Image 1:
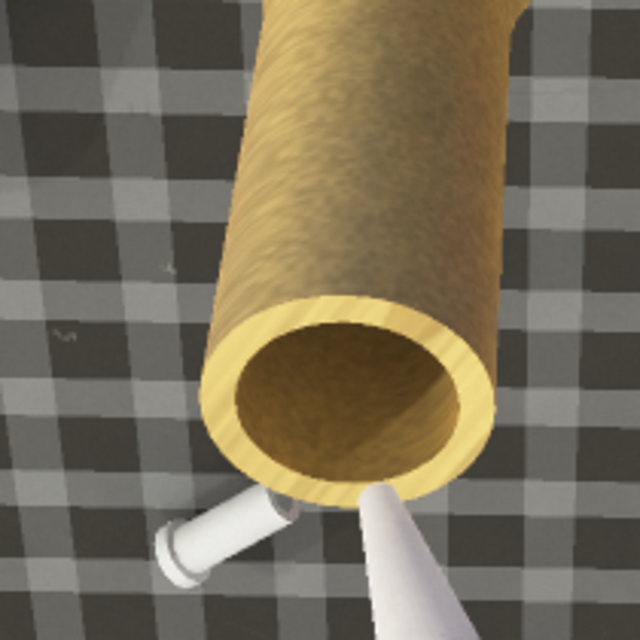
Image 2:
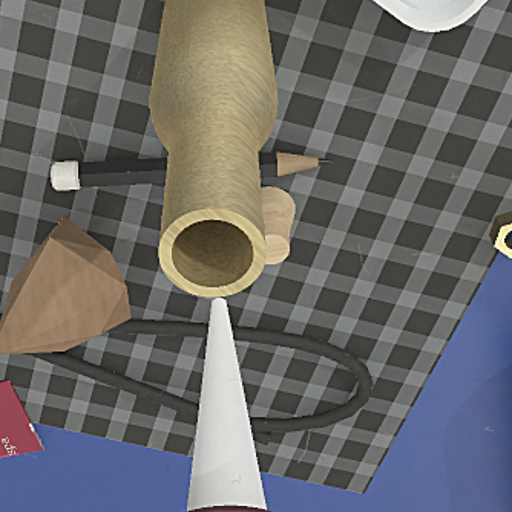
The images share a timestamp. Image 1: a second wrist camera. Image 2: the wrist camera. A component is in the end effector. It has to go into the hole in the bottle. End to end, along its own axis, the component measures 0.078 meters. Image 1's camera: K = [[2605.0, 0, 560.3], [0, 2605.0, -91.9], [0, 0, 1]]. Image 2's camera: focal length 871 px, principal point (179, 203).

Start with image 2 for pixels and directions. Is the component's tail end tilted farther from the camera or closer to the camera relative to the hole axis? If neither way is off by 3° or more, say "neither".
farther
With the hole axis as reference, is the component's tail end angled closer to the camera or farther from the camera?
farther
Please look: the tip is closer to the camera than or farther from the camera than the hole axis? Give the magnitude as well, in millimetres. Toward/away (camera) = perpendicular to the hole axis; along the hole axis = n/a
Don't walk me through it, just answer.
2.9 mm farther
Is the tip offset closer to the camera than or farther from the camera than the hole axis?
farther
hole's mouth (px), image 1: (347, 404)
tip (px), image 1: (377, 498)
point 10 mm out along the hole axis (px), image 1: (334, 529)
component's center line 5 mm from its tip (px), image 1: (396, 556)
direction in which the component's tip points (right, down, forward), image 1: [-0.27, -0.45, 0.85]
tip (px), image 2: (219, 302)
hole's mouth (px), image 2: (212, 254)
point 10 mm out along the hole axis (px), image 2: (212, 290)
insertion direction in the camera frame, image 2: [0.04, -0.51, 0.86]
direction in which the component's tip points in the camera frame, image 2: [0.00, -0.75, 0.66]
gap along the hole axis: 9.3 mm
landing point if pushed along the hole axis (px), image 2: (218, 268)
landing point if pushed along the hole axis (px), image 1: (387, 383)
